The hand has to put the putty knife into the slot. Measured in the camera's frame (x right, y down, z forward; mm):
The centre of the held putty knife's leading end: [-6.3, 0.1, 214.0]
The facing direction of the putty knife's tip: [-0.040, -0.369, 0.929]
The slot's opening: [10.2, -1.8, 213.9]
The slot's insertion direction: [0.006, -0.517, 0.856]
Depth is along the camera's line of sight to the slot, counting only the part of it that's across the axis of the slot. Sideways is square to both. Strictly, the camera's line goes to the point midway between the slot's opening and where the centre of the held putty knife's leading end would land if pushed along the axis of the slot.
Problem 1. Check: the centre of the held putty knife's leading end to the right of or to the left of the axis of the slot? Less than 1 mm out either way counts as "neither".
Left
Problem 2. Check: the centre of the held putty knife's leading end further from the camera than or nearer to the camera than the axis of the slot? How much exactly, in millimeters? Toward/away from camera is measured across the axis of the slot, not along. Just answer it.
1.5 mm further
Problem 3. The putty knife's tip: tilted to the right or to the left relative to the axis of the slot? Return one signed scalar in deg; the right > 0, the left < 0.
-3
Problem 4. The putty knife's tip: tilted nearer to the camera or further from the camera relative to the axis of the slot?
Further
